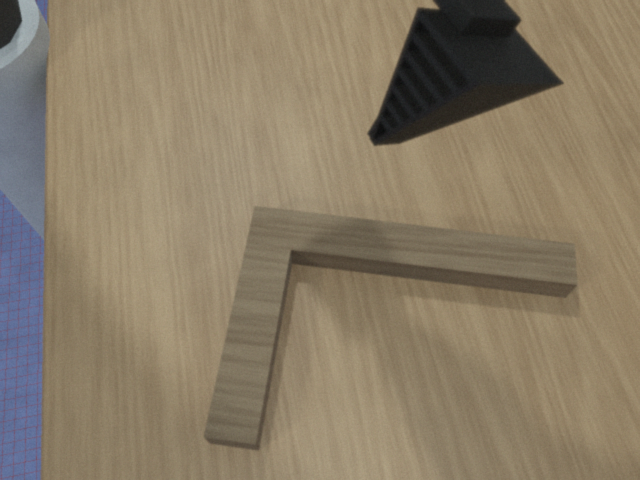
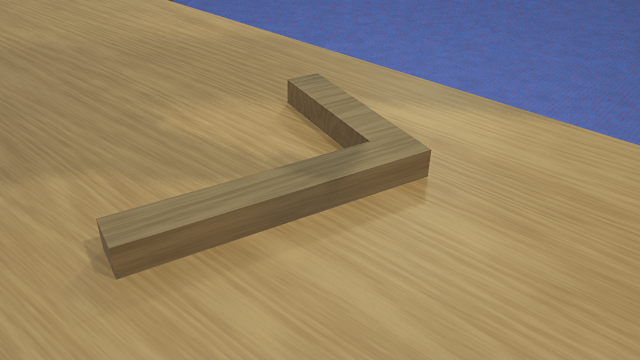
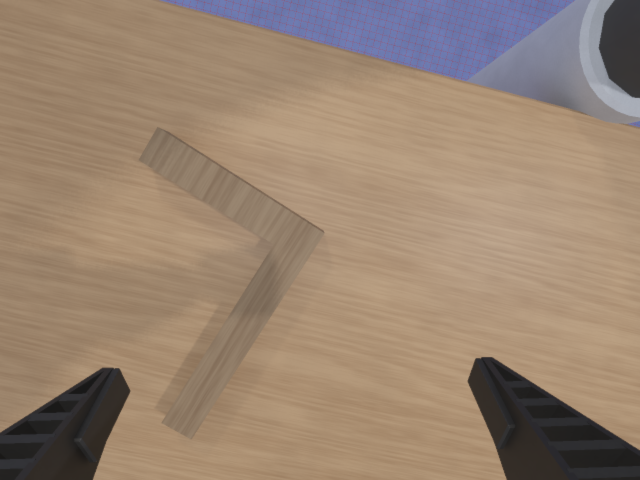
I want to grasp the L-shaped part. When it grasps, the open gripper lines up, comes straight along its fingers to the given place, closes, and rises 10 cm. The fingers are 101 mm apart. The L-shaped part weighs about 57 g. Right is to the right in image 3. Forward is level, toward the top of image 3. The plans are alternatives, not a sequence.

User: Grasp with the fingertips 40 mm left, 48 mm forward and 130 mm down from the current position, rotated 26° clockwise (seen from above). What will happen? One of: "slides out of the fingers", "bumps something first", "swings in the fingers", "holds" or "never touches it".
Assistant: bumps something first

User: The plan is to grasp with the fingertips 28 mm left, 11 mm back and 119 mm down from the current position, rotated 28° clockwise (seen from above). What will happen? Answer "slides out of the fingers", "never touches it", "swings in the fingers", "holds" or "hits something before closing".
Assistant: holds

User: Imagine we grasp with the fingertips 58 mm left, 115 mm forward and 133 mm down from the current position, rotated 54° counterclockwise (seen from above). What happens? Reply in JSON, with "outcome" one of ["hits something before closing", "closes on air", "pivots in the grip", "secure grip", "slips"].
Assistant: {"outcome": "hits something before closing"}

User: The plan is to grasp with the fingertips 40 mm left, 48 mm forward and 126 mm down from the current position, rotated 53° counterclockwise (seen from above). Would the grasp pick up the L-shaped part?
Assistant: Yes.

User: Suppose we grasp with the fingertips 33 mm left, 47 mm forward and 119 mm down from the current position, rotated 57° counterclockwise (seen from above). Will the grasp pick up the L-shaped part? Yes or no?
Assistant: Yes

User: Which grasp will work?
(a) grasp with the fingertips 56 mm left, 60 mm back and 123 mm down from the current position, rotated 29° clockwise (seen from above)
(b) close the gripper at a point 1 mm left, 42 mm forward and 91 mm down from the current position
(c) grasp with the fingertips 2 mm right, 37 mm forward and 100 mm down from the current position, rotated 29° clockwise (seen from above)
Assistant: (a)

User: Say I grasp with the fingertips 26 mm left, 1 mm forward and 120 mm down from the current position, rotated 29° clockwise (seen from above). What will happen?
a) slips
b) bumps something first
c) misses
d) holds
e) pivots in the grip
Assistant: d
